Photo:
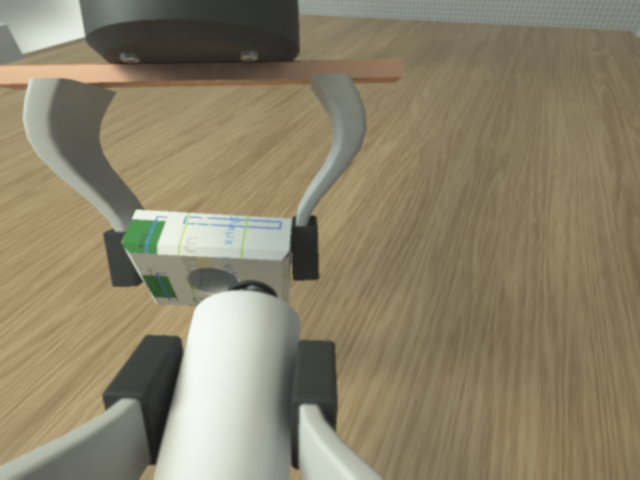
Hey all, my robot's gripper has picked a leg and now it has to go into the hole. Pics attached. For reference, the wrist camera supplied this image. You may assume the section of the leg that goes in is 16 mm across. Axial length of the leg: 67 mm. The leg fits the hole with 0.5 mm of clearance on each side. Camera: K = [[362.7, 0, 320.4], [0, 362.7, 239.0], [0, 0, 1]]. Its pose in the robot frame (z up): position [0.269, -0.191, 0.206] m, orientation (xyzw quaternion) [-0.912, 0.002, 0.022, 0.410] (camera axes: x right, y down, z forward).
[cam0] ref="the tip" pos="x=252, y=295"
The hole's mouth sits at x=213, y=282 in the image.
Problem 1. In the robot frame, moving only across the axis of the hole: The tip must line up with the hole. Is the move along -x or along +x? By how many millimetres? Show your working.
Move right ≈ -12.8 mm, along [0.95, 0.05, -0.31]
Move to the far side ≈ 13.8 mm, along [-0.32, 0.15, -0.94]
x: -12.8 × 0.95 + 13.8 × -0.32 = -16.6 mm
=> 16.6 mm -x
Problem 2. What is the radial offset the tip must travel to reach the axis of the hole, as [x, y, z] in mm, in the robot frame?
[-16.6, 1.5, -8.9]
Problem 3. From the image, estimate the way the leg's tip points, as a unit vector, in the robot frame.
[-0.02, 1.00, 0.03]
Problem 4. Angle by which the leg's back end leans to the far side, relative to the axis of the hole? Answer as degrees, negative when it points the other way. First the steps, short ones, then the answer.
Tip at x=252, y=295
30 mm back along its center line: x=237, y=392
If it were straight, that would be at x=237, y=398
The difference has a component of 4.7 px to the near side
At about 1.2 px/mm, that's 4.7 / 1.2 = 3.9 mm
Its back end leans asin(3.9 / 30) = 7° that way, so its tip points to the far side
=> -7
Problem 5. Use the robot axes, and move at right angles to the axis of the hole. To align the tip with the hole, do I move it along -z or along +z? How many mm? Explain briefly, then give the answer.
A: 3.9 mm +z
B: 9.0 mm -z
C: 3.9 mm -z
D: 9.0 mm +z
Move right ≈ -12.8 mm, along [0.95, 0.05, -0.31]
Move to the far side ≈ 13.8 mm, along [-0.32, 0.15, -0.94]
z: -12.8 × -0.31 + 13.8 × -0.94 = -9.0 mm
=> B
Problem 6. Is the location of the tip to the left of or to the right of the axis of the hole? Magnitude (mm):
12.8 mm right
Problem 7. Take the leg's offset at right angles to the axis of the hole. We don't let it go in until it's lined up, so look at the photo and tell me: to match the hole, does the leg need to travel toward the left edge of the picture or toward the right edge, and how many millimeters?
Toward the left edge, 12.8 mm
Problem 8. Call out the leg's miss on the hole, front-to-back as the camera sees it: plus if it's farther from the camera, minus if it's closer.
-13.8 mm
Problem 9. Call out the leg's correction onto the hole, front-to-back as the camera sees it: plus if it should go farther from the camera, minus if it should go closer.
+13.8 mm
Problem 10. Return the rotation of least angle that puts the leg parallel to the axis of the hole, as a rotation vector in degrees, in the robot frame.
[7, 0, -1]
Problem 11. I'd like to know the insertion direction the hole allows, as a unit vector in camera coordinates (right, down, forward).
[0.01, -0.78, 0.63]
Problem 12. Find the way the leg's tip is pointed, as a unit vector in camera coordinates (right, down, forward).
[-0.01, -0.69, 0.73]
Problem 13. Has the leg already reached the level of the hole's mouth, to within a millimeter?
no
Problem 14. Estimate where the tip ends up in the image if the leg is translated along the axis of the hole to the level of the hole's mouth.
x=256, y=267
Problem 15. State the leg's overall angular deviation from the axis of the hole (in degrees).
8
